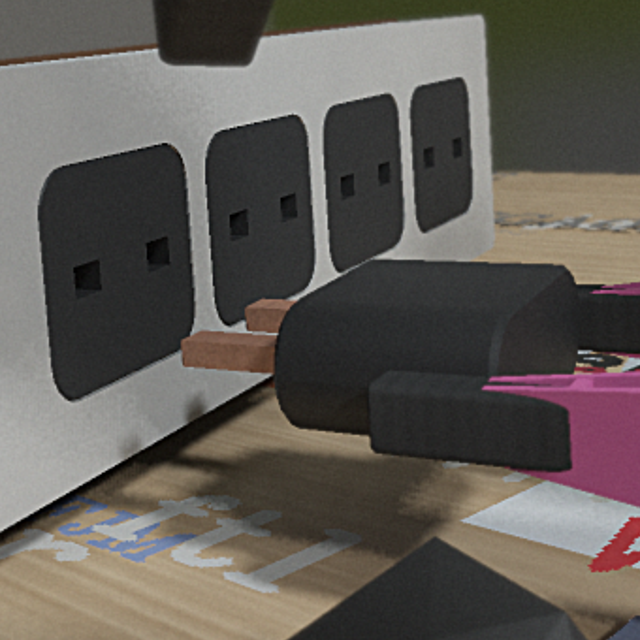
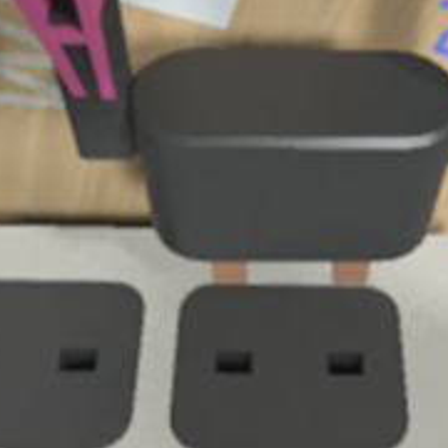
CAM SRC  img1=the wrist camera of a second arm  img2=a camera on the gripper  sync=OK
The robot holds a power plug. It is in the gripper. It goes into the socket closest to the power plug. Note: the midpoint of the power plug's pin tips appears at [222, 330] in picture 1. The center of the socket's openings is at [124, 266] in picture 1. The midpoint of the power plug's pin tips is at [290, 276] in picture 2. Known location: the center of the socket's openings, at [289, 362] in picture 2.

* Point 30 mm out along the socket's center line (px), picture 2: [297, 286]
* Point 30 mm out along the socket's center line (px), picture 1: [296, 270]

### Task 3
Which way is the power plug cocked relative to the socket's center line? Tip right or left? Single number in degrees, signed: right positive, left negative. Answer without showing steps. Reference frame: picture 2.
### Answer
1

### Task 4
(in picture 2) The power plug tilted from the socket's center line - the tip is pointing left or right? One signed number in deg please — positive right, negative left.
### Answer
1

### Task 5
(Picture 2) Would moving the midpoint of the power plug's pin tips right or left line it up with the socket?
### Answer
Right

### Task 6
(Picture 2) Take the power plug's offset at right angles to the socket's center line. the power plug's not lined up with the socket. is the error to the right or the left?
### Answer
to the left

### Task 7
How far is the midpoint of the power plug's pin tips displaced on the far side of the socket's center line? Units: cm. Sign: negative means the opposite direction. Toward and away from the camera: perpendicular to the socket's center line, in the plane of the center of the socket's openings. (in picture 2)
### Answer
0.99

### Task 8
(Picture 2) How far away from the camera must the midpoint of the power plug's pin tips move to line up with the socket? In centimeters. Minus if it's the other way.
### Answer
-0.99
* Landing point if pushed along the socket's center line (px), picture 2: [286, 317]
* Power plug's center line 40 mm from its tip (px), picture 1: [483, 347]
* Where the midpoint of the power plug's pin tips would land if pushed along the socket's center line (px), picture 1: [131, 325]
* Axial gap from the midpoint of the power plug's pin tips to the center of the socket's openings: 1.66 cm

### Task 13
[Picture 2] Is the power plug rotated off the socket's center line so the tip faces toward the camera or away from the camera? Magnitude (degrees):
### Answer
Toward, 1 degree

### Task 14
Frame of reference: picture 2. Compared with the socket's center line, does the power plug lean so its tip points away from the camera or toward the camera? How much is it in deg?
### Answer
Toward, 1 degree
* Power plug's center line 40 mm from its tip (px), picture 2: [295, 130]
